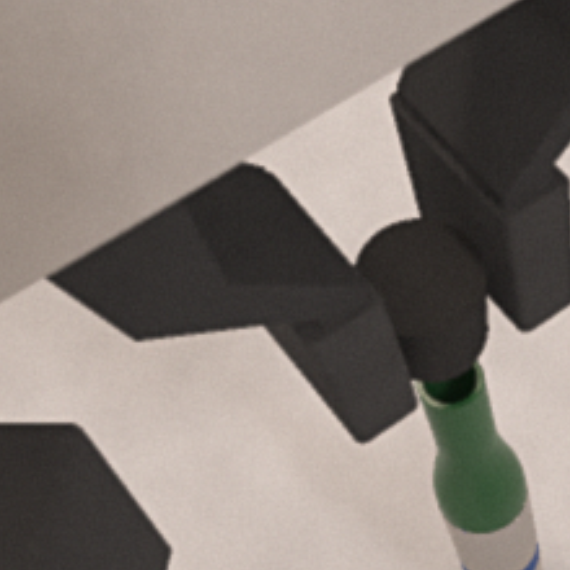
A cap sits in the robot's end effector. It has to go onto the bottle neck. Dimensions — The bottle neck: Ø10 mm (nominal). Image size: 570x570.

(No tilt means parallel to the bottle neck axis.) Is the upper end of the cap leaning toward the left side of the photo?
No

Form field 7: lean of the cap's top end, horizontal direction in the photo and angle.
Right, 3°

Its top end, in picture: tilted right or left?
right

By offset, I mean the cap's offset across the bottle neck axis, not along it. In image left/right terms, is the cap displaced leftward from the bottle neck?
Yes

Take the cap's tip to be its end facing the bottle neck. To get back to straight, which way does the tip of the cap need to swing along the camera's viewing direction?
Toward the camera

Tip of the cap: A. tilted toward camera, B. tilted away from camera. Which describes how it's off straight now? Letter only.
B

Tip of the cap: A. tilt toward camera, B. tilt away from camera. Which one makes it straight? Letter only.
A
